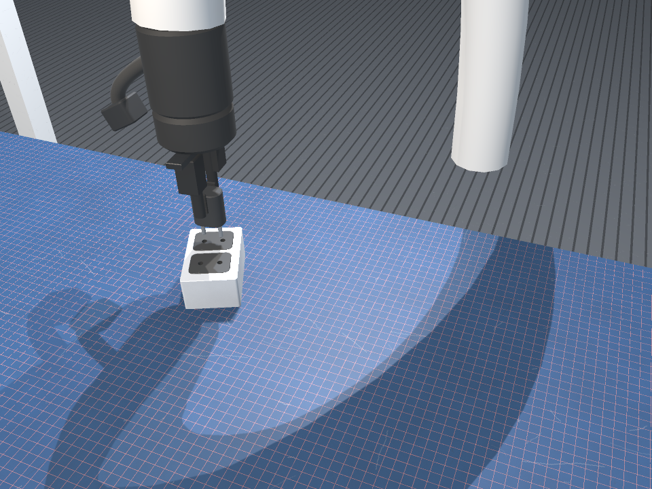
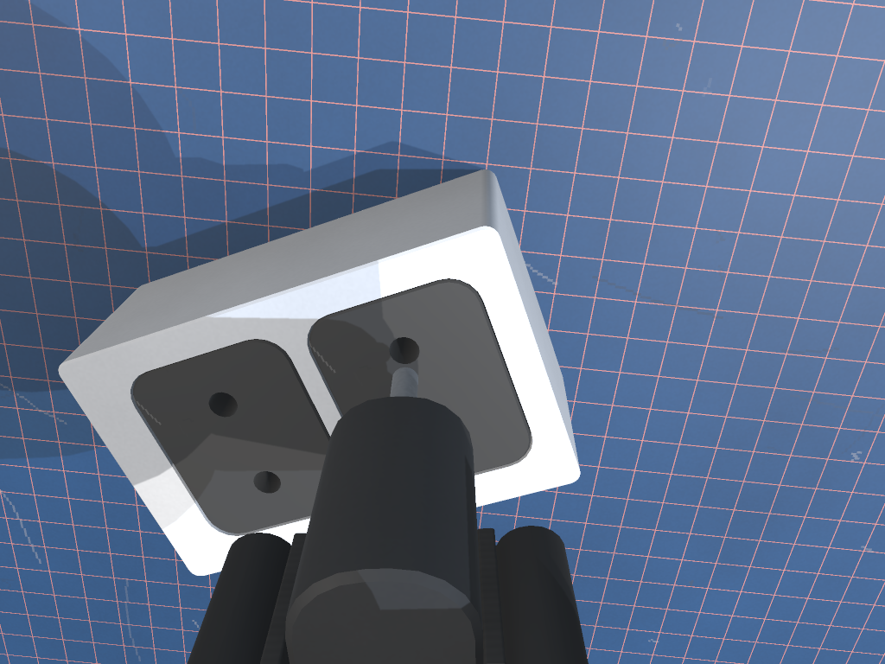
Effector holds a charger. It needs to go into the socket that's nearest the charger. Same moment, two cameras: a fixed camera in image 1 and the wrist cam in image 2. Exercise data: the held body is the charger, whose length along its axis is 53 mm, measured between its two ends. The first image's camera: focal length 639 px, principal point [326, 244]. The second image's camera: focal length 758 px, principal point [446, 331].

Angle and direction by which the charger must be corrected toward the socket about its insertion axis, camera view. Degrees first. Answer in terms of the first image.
18° counterclockwise
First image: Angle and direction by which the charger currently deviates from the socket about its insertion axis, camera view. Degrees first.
18° clockwise
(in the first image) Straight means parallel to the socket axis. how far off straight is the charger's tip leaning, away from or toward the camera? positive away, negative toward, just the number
-3°
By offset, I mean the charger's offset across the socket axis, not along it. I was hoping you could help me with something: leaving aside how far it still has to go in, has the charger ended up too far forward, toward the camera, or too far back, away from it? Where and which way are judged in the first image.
forward
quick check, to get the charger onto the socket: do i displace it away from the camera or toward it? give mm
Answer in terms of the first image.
away from the camera, 2.1 mm
